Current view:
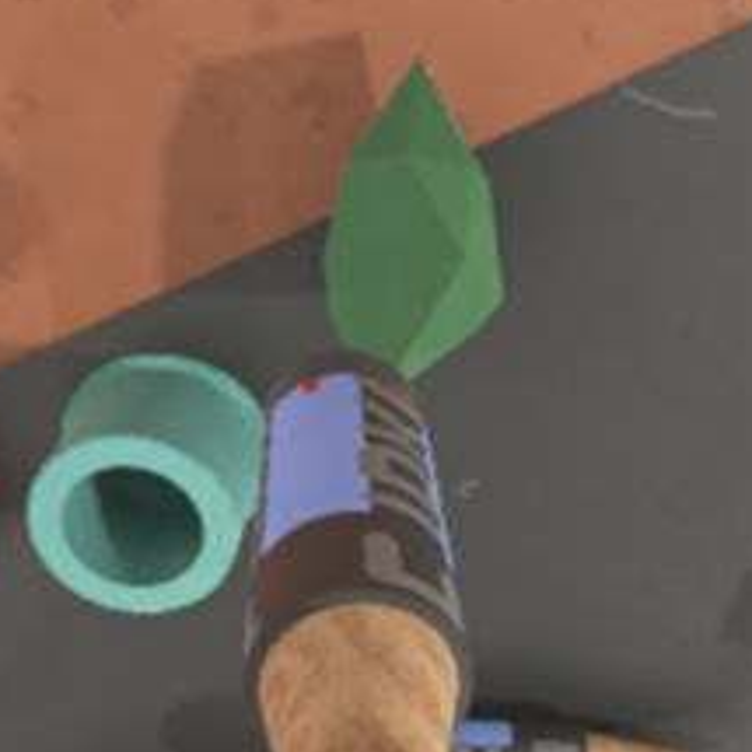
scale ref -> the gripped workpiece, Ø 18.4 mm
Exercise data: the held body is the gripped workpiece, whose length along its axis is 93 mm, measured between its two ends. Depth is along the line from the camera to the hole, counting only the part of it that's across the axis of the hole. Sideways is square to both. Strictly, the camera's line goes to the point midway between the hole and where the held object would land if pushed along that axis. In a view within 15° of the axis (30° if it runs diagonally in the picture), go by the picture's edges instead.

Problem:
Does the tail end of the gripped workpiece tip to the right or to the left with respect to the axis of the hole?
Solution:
Right
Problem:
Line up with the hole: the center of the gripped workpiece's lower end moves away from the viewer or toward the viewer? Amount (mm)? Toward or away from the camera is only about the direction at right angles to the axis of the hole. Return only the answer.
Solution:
Away, 37.9 mm
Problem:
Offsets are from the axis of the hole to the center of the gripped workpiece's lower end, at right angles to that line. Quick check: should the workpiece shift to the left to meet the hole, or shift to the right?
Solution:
It should shift to the left.
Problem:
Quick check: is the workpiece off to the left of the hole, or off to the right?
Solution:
It's off to the right.
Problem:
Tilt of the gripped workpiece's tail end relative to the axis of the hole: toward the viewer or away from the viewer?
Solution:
Toward
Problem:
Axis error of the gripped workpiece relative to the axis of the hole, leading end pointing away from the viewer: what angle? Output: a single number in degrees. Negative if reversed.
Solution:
4
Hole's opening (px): [133, 528]
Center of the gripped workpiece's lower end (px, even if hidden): [343, 419]
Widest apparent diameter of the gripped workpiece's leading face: 139 px
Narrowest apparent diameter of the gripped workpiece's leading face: 126 px
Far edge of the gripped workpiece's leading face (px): [321, 477]
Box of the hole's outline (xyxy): [60, 465, 204, 587]
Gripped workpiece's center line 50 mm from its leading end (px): [357, 644]
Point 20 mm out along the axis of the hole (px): [97, 603]
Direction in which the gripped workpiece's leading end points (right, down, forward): [-0.18, -0.46, 0.87]
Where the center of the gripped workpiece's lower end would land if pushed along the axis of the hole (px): [358, 350]
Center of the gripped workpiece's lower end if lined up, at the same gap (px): [92, 613]
